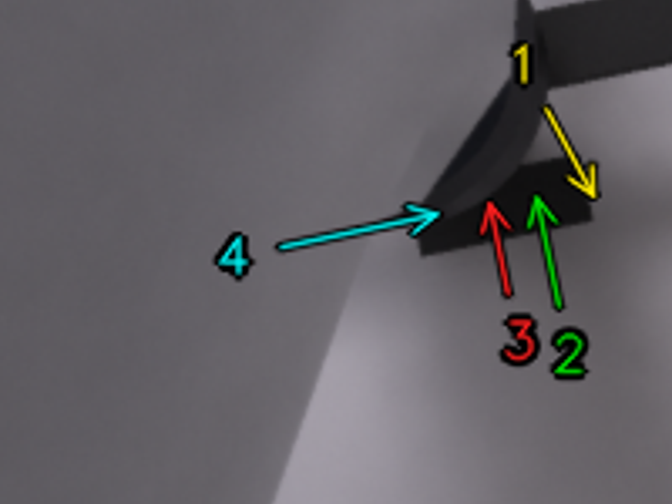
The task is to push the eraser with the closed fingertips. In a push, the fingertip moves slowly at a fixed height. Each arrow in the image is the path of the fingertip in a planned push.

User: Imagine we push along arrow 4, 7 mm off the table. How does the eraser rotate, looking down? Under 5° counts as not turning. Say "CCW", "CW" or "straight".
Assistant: straight
